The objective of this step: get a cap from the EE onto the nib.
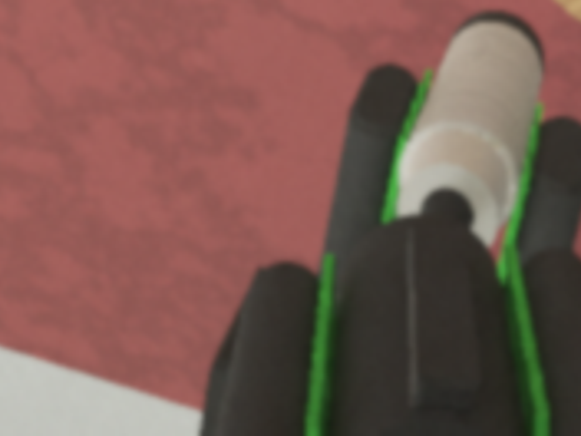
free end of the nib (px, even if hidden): (439, 238)
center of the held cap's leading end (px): (420, 293)
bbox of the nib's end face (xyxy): [422, 221, 456, 256]
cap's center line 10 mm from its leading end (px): (423, 356)
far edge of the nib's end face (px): (434, 255)
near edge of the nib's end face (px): (444, 222)
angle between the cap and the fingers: 0 degrees
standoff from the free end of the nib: 9.3 mm
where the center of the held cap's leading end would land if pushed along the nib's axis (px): (436, 244)
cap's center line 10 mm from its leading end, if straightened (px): (400, 355)
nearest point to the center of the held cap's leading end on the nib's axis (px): (424, 287)
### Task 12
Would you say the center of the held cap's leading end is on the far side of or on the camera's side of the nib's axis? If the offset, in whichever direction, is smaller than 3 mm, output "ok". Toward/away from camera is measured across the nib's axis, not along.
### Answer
ok
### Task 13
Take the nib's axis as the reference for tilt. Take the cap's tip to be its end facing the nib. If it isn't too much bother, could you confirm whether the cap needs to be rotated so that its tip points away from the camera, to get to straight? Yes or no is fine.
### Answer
No
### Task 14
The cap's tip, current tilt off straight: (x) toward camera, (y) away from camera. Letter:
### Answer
y
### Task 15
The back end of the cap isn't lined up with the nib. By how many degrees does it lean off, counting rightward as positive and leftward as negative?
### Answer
+11°
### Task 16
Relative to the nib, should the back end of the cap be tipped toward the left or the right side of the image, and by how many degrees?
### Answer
Toward the left side, 11 degrees
